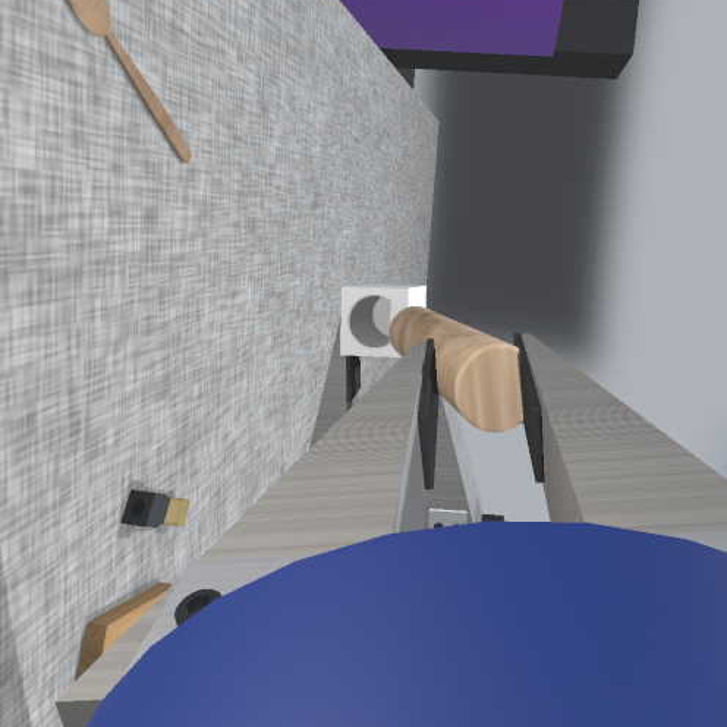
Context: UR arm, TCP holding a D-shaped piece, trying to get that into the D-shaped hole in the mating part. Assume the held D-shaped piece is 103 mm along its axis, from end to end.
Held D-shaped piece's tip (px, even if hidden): [414, 332]
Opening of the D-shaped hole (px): [374, 321]
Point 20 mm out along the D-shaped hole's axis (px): [361, 326]
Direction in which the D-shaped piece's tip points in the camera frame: [-0.24, -0.05, 0.97]
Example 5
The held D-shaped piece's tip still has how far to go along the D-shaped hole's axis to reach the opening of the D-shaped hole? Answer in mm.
Can't tell exactly when looking along the axis: roughly 0 to 15 mm. A side view would help.
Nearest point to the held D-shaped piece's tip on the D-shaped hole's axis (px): [369, 323]
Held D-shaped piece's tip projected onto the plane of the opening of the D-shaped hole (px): [418, 330]
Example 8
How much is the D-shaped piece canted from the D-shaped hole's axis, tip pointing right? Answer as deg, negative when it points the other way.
-20.2
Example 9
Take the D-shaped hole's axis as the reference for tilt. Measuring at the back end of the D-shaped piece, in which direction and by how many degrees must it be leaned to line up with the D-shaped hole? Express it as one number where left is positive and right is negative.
+20.2°
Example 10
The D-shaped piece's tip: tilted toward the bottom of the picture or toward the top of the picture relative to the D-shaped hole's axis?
Up
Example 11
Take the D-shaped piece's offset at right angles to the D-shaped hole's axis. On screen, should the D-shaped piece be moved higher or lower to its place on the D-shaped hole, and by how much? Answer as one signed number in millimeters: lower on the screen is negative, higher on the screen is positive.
+3 mm
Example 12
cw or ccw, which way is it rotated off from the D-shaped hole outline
ccw
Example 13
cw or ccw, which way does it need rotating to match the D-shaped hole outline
cw
